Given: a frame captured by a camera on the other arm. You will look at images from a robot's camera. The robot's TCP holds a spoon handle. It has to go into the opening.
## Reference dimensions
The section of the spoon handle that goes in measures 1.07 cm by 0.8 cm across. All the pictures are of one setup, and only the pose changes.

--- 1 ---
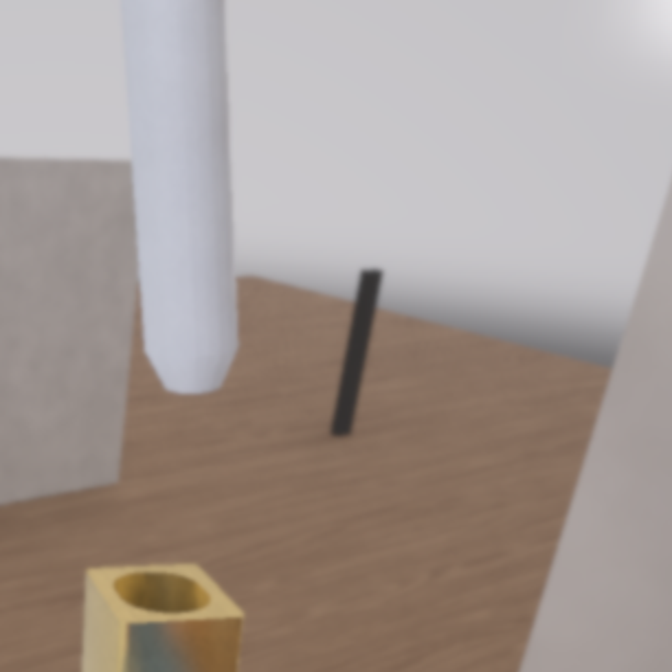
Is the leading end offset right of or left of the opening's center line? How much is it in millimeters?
Right, 2 mm
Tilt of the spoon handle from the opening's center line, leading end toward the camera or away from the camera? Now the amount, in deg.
Away, 2°
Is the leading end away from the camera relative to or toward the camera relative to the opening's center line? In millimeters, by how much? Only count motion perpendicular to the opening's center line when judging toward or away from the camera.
Away, 1 mm
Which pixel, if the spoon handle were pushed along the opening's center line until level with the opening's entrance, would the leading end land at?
[177, 589]
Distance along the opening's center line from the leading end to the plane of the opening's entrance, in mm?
23 mm

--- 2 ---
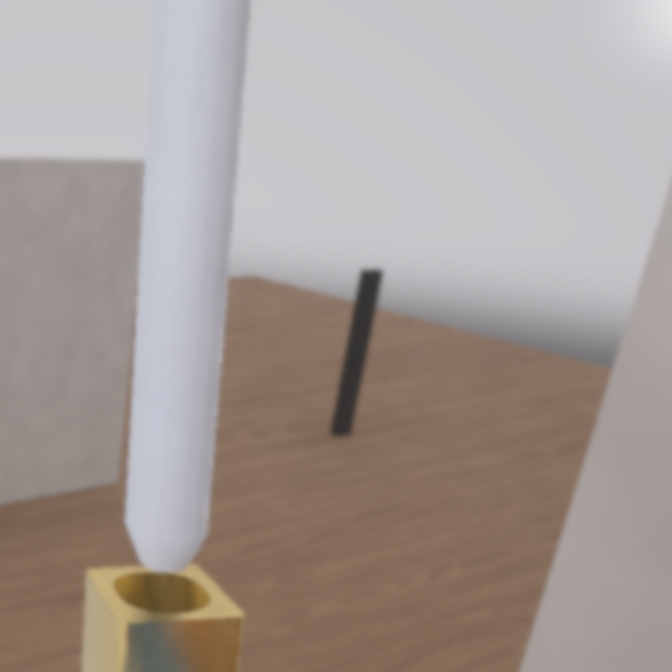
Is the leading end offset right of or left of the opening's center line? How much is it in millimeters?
0 mm
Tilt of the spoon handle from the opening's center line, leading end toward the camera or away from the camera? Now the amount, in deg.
0°
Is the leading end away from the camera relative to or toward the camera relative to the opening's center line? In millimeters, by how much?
0 mm
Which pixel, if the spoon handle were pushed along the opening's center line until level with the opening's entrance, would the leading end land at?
[161, 591]
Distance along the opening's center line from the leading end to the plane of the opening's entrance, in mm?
3 mm

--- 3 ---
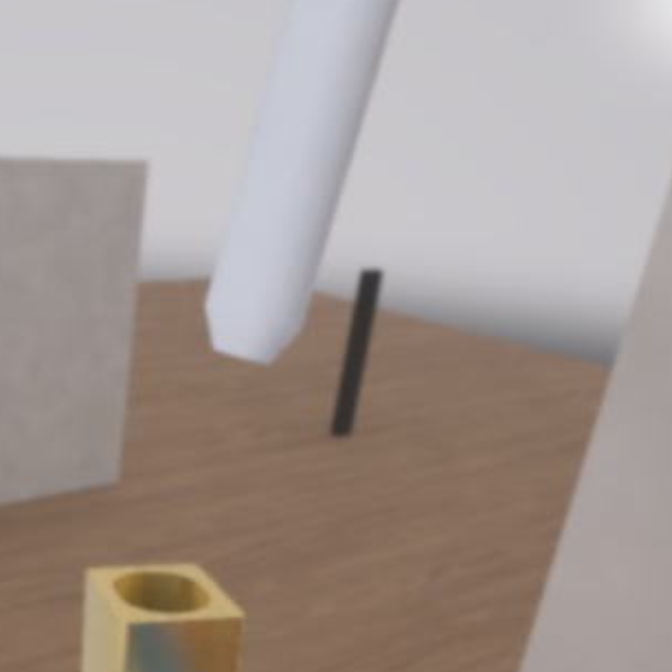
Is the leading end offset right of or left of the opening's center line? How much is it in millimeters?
Right, 7 mm
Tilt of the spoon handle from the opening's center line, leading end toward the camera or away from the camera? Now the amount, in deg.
Toward, 4°
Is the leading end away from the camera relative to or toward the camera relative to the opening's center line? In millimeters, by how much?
Away, 3 mm
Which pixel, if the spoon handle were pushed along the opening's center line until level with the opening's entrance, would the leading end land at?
[220, 586]
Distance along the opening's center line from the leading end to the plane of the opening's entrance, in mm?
26 mm

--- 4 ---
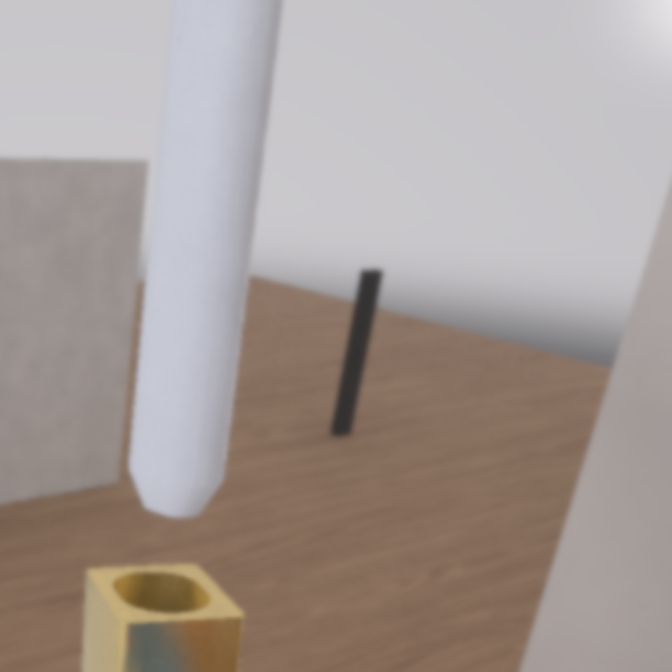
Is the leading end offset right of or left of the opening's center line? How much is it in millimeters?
0 mm
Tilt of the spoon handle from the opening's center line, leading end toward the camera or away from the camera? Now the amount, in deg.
0°
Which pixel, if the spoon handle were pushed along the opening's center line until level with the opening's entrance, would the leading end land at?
[165, 591]
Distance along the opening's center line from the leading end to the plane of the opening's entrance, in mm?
10 mm
